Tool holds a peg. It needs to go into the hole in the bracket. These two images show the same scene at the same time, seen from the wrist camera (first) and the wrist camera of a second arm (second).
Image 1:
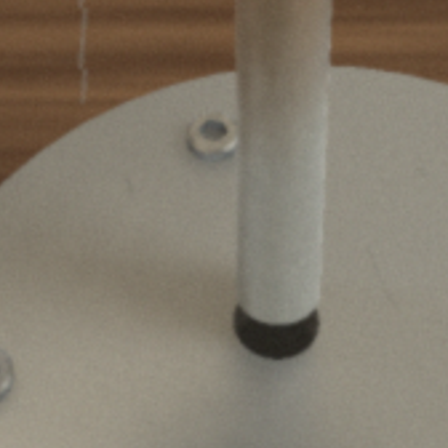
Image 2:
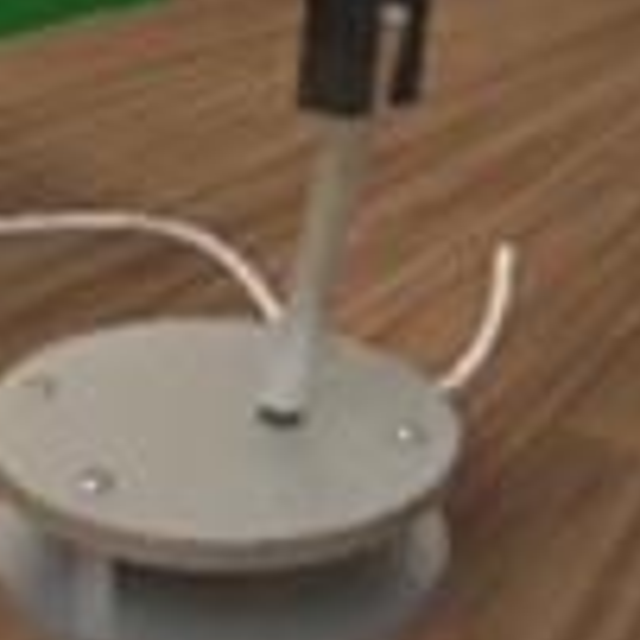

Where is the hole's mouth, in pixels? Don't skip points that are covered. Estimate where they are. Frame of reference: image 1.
[276, 320]
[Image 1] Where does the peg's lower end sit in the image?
[277, 299]
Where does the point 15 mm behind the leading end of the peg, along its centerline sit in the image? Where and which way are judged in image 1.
[280, 164]
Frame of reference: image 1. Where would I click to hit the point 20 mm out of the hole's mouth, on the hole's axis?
[288, 174]
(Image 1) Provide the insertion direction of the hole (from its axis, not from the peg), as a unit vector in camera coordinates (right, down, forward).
[-0.03, 0.73, 0.68]
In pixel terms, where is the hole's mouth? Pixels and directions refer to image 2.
[279, 416]
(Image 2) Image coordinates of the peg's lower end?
[284, 405]
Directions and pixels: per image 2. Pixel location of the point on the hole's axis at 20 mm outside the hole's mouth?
[285, 293]
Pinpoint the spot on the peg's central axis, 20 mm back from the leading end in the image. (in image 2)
[313, 287]
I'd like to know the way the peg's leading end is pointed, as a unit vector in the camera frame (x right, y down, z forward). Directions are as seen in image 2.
[-0.24, 0.88, 0.41]
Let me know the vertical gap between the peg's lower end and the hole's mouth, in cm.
0.21
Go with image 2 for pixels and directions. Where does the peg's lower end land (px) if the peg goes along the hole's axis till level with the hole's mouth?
[283, 417]
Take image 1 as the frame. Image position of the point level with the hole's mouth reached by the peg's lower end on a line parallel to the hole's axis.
[276, 313]
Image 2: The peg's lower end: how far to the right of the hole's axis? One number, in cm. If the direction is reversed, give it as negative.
0.06
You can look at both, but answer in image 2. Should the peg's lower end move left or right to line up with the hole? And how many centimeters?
0.06 cm left
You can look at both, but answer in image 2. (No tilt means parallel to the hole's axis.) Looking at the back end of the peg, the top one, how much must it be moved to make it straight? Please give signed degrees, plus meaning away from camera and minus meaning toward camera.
+4°
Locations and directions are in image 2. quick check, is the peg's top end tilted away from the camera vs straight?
no
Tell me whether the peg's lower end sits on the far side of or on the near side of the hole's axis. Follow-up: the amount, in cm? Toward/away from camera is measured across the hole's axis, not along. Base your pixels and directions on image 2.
0.04 cm to the near side
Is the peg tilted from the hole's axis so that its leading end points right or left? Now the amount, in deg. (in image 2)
9° left
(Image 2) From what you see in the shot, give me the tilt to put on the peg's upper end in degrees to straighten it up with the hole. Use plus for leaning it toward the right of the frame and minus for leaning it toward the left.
-9°
